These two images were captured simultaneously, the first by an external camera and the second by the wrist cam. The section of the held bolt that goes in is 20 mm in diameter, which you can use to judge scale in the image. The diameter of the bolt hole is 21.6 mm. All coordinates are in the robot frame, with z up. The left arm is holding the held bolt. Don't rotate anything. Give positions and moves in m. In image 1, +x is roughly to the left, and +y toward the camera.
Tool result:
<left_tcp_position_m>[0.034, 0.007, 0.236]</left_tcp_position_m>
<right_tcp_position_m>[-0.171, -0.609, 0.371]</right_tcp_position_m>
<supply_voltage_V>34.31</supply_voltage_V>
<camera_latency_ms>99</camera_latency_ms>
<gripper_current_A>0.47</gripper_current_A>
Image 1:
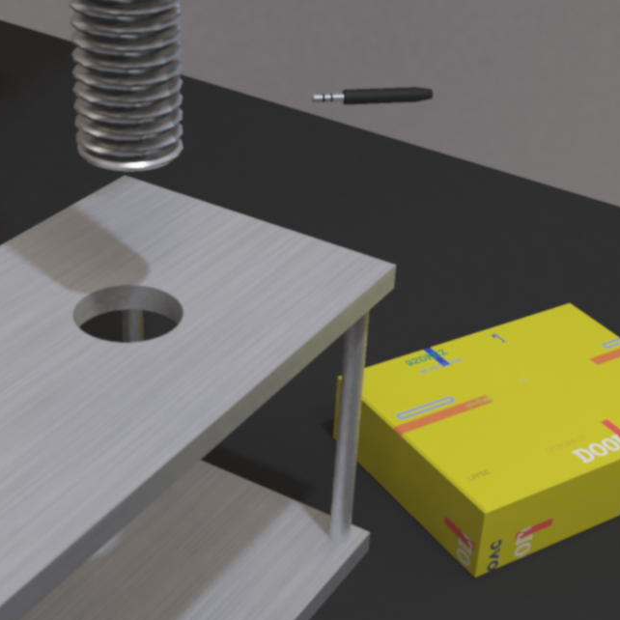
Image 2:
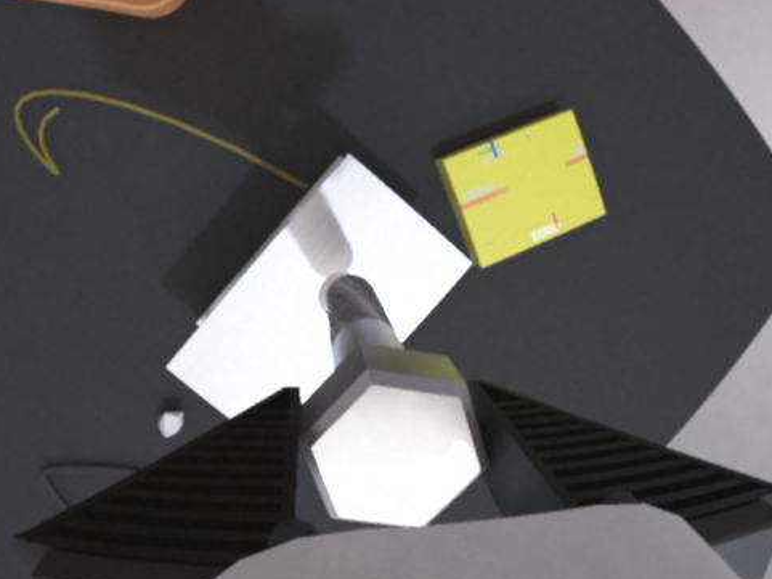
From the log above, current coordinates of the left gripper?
[0.034, 0.007, 0.236]
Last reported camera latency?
99 ms
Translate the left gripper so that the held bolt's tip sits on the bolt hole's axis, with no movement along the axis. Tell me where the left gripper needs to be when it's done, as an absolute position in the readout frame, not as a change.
[0.034, 0.014, 0.236]
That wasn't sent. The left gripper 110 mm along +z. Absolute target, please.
[0.034, 0.007, 0.346]
